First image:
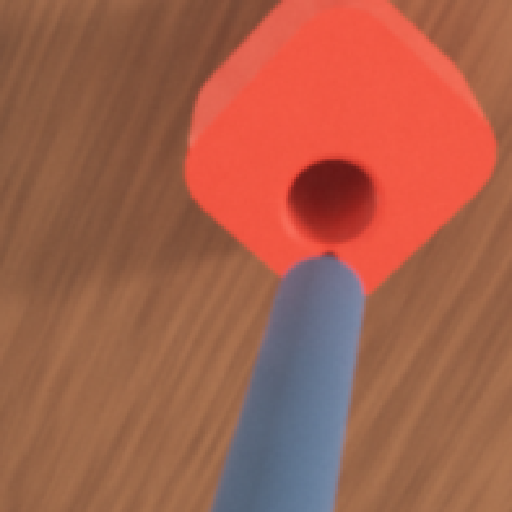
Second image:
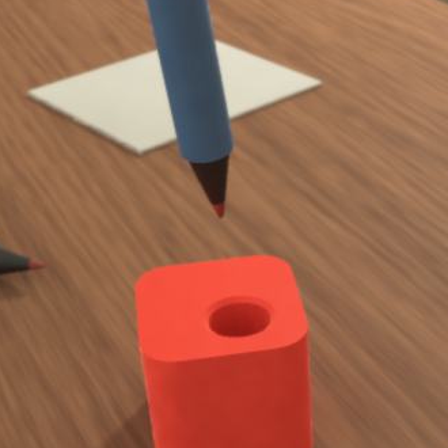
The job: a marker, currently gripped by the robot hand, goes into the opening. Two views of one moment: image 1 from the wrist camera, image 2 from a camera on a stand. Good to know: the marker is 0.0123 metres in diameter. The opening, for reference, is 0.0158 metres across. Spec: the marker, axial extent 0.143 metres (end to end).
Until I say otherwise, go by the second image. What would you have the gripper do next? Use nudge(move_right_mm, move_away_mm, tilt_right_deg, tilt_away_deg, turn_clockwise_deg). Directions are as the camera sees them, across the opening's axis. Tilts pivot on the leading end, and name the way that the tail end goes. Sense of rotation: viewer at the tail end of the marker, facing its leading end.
nudge(2.3, -0.1, 5, 5, 0)
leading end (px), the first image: [331, 252]
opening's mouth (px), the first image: [332, 204]
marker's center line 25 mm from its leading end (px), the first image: [317, 312]
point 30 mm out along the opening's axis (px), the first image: [340, 266]
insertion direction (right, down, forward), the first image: [0.07, -0.40, 0.91]
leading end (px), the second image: [220, 216]
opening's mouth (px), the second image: [239, 316]
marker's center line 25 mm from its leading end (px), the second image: [202, 123]
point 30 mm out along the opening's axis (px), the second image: [230, 211]
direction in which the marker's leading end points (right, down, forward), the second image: [0.09, 0.78, 0.62]
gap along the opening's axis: 28.6 mm
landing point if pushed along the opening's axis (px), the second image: [230, 316]
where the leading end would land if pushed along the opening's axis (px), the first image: [323, 195]
